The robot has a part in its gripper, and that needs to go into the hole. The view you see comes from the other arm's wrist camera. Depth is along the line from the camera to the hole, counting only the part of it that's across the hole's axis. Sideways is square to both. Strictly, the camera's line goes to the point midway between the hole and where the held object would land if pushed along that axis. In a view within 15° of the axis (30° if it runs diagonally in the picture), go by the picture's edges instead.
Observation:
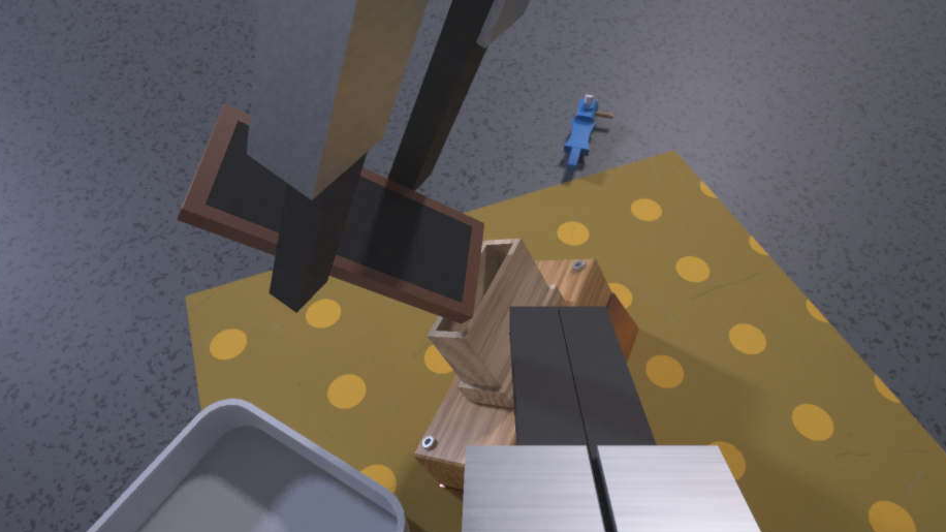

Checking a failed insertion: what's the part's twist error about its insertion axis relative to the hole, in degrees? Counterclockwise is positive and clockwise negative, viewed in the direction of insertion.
8°
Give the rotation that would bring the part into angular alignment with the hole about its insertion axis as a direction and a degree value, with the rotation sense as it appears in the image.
clockwise 8 deg
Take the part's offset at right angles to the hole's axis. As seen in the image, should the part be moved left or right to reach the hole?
Left
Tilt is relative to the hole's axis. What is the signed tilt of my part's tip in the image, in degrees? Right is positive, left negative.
31°
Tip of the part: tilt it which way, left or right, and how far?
31° to the left
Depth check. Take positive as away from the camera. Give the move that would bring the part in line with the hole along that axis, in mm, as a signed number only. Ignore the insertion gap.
+2.5
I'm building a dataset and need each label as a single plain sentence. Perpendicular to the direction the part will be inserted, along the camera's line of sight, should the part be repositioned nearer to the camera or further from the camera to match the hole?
It should be repositioned further from the camera.
